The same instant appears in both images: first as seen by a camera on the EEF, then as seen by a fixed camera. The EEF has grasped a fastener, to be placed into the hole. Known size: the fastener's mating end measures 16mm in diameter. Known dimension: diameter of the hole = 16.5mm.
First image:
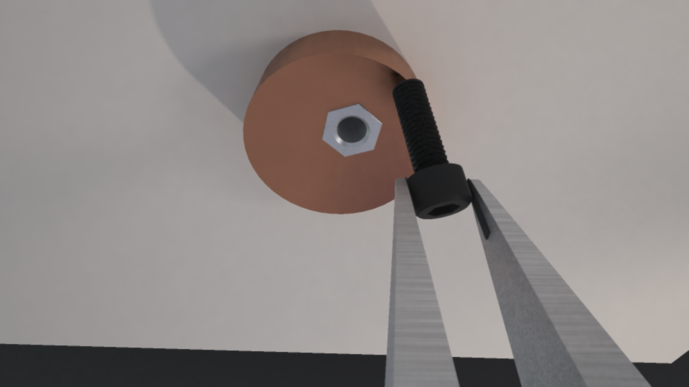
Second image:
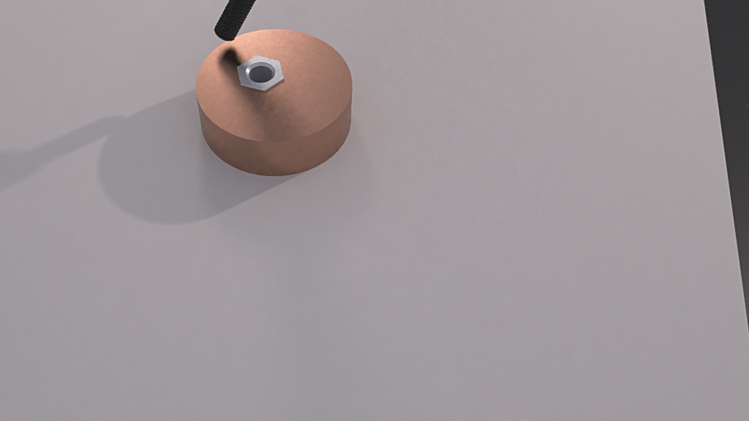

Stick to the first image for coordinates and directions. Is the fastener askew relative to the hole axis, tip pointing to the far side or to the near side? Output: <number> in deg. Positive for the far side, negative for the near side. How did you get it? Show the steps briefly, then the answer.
Tip at [407, 88]
50 mm back along its center line: [435, 182]
If it were straight, that would be at [423, 146]
The difference has a component of 46.6 px to the far side
At about 1.98 px/mm, that's 46.6 / 1.98 = 23.5 mm
Its rear end leans asin(23.5 / 50) = 28° that way, so its tip points to the near side
Final answer: -28
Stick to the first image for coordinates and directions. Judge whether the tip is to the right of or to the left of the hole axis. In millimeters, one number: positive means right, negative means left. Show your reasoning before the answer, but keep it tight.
Tip at [407, 88], hole at [351, 132]
Gap along the axis ≈ 7.4 mm
Pushed straight in, it lands at [405, 82]
Its miss has a component of 59.4 px right
Scale that way ≈ 1.93 px/mm
Offset = 59.4 / 1.93 = 30.8 mm
Final answer: 30.8
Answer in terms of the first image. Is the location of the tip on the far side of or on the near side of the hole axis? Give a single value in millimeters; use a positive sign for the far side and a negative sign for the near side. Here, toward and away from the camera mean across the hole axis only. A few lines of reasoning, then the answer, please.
The first image: tip at [407, 88], hole at [351, 132]
The second image: tip at [224, 34], hole at [260, 72]
Let g be the gap along the axis, d the offset away from the first image's camera, and s the offset to the right in the first image
s ≈ 30.9 mm
In the first image it looks -20.7 mm out along the axis: 0.52 g + 0.85 d - 0.13 s = -20.7
In the second image it looks 27.8 mm out along the axis: 0.71 g - 0.03 d + 0.71 s = 27.8
Solving: g = 7.2 mm, d = -24.1 mm
Final answer: -24.1
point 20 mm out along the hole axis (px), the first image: [351, 152]
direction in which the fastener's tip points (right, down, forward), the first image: [-0.18, -0.90, 0.39]
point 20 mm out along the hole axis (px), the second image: [258, 51]
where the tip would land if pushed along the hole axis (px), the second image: [225, 42]
